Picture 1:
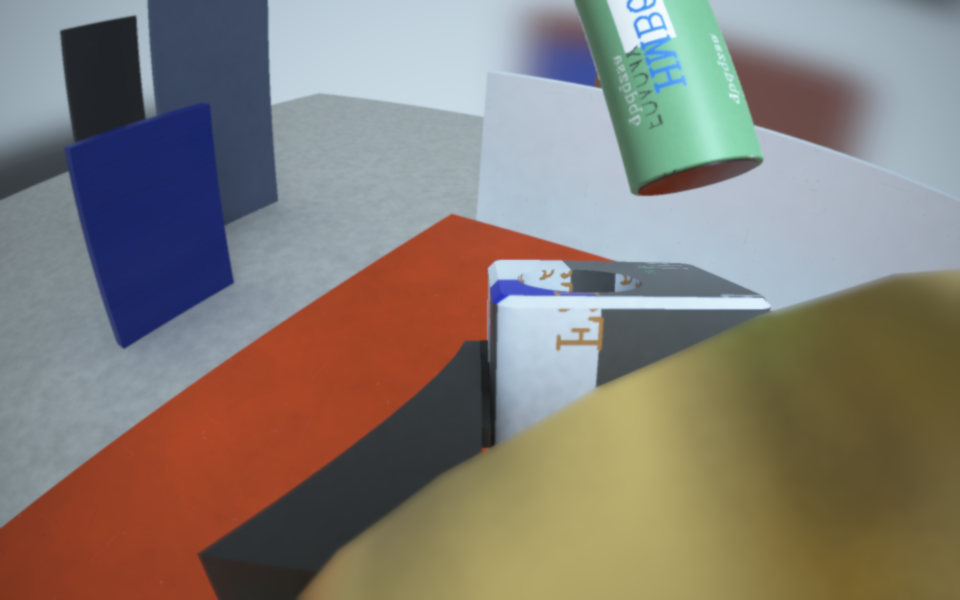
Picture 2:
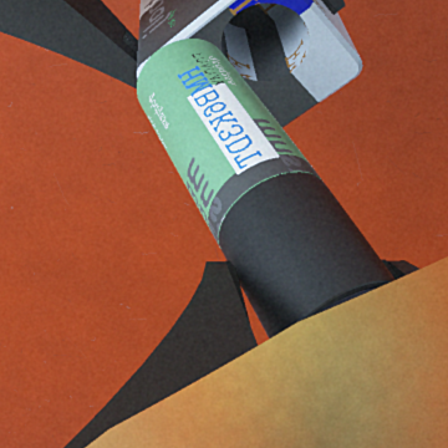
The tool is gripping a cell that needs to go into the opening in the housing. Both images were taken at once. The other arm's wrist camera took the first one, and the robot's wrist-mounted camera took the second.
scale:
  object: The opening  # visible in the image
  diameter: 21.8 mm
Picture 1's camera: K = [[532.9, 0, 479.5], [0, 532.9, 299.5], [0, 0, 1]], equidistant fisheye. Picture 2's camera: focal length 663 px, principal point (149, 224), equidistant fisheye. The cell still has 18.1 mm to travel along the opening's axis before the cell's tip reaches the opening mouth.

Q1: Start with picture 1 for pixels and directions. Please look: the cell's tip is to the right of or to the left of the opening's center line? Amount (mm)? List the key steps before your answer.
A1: Tip at (698, 179), opening at (579, 279)
Gap along the axis ≈ 18.1 mm
Pushed straight in, it lands at (690, 298)
Its miss has a component of 112.5 px to the right
Scale that way ≈ 6.09 px/mm
Offset = 112.5 / 6.09 = 18.5 mm
So: Right, 18.5 mm

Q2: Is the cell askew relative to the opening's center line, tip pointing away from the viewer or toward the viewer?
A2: Toward

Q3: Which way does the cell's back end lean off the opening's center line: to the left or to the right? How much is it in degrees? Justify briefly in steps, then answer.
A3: Tip at (698, 179)
20 mm back along its center line: (661, 58)
If it were straight, that would be at (698, 48)
The difference has a component of 35.7 px to the left
At about 6.43 px/mm, that's 35.7 / 6.43 = 5.6 mm
Its back end leans asin(5.6 / 20) = 16° that way, so its tip points to the right
So: Left, 16°

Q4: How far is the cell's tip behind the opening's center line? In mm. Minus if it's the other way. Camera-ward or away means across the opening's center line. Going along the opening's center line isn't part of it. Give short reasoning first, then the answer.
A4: Picture 1: tip at (698, 179), opening at (579, 279)
Picture 2: tip at (182, 80), opening at (265, 43)
Let g be the gap along the axis, d the offset away from picture 1's camera, and s the offset to the right in picture 1
s ≈ 18.5 mm
In picture 1 it looks 15.8 mm out along the axis: 0.98 g + 0.17 d - 0.02 s = 15.8
In picture 2 it looks 2.9 mm out along the axis: 0.49 g + 0.86 d + 0.12 s = 2.9
Solving: g = 18.2 mm, d = -9.6 mm
So: -9.6
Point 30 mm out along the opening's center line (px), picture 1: (583, 104)
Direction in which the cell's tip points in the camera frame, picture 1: [0.21, 0.98, -0.03]
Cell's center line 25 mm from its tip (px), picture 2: (228, 148)
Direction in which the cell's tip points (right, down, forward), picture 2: [-0.31, -0.67, 0.67]
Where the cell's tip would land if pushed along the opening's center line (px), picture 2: (179, 41)

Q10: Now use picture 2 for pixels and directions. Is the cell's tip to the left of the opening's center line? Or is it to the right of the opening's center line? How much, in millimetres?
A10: Left, 20.3 mm

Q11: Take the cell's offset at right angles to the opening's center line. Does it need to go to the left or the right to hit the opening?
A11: right

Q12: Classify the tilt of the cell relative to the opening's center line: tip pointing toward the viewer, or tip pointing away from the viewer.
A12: Toward

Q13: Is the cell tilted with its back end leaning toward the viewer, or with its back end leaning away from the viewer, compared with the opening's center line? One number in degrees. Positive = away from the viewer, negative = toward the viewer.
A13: 5

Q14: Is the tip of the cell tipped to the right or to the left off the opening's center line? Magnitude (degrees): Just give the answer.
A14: Left, 18°

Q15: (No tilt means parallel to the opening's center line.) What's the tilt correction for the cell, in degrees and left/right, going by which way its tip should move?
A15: 18° right
